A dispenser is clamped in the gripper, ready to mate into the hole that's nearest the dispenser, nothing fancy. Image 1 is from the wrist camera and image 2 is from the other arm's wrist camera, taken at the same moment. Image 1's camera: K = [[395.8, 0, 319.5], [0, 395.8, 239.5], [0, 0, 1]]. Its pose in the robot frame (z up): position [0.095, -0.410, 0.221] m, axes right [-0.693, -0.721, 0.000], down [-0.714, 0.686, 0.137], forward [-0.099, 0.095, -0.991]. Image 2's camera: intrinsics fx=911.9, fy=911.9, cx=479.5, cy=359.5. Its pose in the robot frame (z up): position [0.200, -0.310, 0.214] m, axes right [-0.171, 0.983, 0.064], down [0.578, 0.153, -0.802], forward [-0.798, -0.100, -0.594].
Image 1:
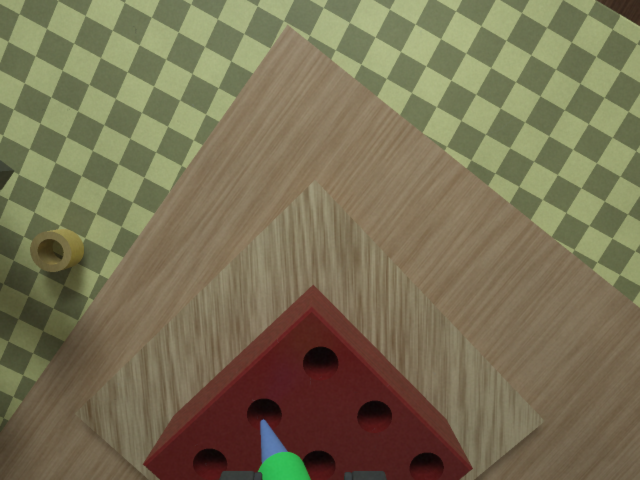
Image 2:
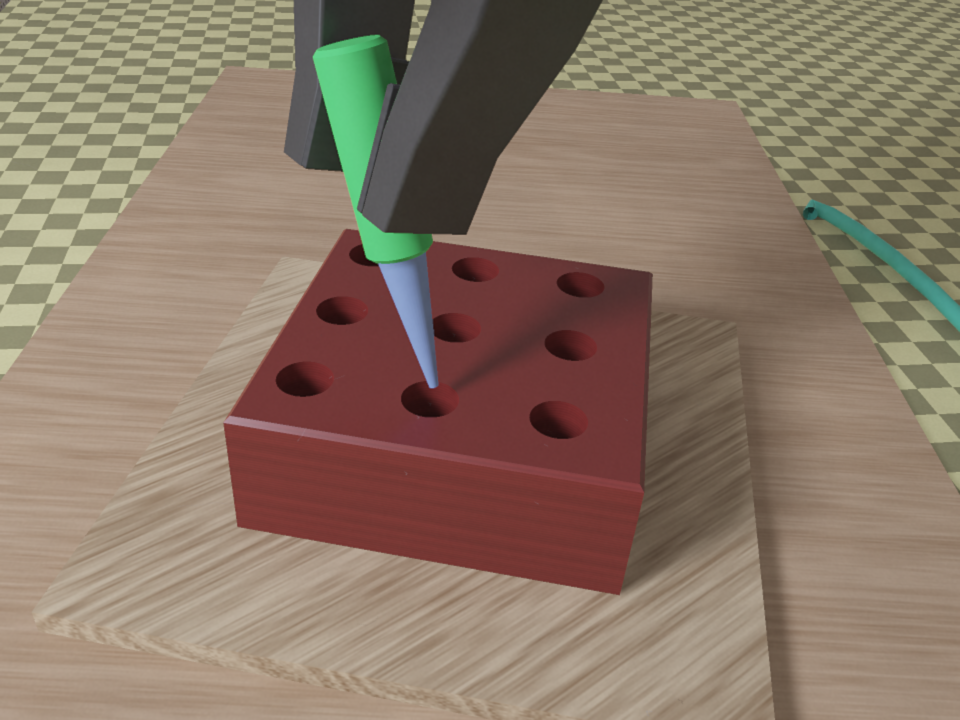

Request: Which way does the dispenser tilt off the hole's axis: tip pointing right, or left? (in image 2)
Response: right
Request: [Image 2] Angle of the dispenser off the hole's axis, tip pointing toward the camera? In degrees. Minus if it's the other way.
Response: 10.8
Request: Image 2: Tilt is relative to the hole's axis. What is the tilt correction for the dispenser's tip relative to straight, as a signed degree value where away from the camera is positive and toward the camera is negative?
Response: +10.8°
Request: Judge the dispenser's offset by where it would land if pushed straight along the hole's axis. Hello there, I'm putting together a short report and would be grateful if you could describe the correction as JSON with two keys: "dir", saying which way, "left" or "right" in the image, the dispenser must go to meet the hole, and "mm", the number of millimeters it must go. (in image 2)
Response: {"dir": "left", "mm": 0.7}
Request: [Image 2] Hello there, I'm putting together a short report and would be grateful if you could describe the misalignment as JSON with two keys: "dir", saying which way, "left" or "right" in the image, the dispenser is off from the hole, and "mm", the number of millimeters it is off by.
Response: {"dir": "right", "mm": 0.7}
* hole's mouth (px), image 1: (264,414)
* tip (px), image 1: (263,422)
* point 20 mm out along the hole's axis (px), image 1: (255,452)
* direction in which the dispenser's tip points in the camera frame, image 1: [-0.29, -0.03, 0.96]
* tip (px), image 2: (433,385)
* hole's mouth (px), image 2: (430,398)
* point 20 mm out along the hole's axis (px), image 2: (433,322)
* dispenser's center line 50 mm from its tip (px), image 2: (377,157)
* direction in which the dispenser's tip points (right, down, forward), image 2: [0.19, 0.88, 0.43]
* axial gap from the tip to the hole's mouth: 3.2 mm
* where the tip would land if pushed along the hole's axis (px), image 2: (433,397)
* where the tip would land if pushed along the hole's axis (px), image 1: (264,417)
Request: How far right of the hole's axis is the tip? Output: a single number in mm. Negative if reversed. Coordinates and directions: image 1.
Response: 0.2
